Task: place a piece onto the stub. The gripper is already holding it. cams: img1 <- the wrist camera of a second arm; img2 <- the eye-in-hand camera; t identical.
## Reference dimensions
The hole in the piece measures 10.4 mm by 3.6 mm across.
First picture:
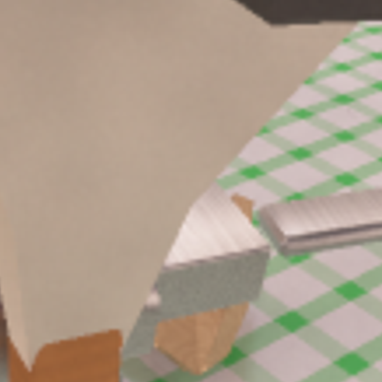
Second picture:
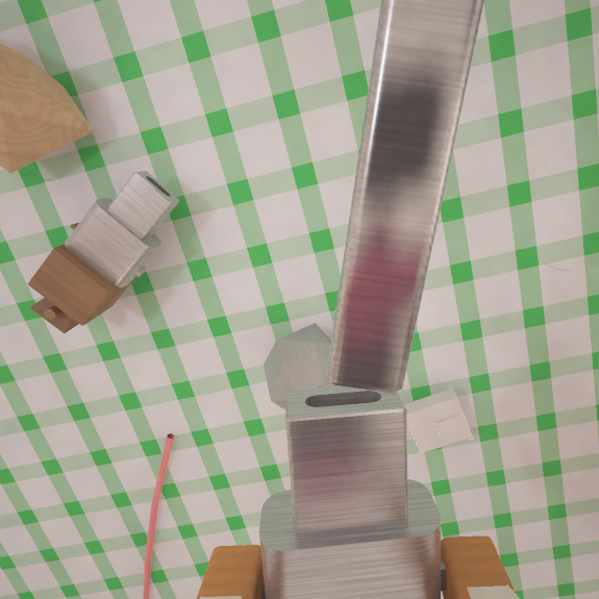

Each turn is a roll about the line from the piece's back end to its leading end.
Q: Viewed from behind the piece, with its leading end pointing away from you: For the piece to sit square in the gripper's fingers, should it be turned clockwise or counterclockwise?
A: Counterclockwise
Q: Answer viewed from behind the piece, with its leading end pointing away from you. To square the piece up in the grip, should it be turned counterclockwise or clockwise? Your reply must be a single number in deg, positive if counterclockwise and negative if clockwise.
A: 5
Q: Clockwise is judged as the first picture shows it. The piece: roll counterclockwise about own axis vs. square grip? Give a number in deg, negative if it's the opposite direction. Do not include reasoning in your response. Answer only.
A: -5
